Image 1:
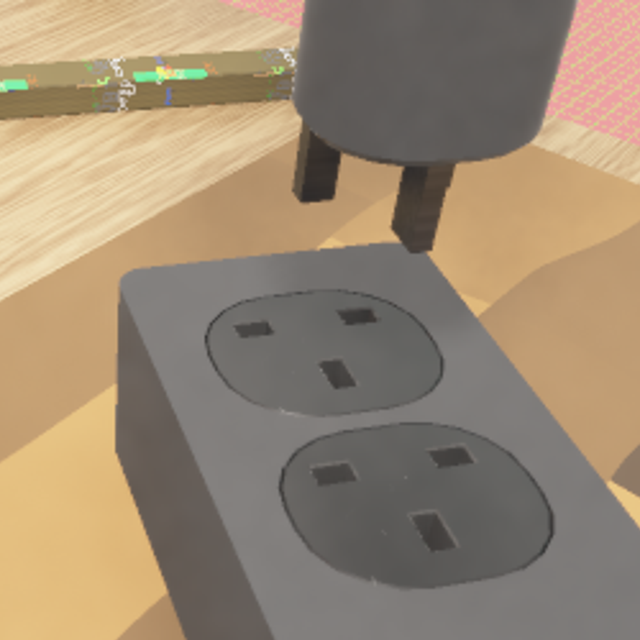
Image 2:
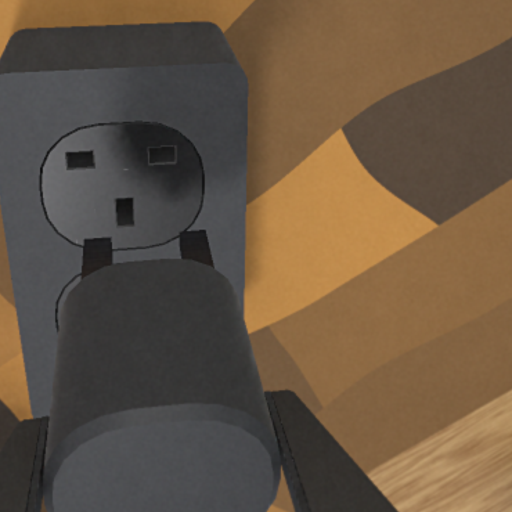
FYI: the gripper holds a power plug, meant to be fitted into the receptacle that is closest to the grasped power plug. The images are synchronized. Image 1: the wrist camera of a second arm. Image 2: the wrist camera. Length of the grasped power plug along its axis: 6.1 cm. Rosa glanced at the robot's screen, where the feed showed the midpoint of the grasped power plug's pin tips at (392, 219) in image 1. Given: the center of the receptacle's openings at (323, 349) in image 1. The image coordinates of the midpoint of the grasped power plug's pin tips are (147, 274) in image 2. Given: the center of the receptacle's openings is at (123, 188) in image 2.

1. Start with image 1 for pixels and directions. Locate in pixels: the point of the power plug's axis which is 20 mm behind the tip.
(416, 103)
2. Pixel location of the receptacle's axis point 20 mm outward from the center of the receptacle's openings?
(340, 256)
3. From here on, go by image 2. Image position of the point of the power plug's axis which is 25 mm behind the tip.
(153, 344)
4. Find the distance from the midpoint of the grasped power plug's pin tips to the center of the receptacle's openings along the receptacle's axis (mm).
30.7
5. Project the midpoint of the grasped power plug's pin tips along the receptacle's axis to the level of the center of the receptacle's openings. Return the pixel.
(142, 210)
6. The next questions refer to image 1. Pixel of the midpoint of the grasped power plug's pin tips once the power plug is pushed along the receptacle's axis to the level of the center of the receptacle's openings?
(361, 368)
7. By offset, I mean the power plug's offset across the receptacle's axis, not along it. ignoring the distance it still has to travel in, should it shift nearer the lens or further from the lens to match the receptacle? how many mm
further from the lens, 4.1 mm
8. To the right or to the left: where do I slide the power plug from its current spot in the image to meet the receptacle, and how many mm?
To the left, 7.7 mm
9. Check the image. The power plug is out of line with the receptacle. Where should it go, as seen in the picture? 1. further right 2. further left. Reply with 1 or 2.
2
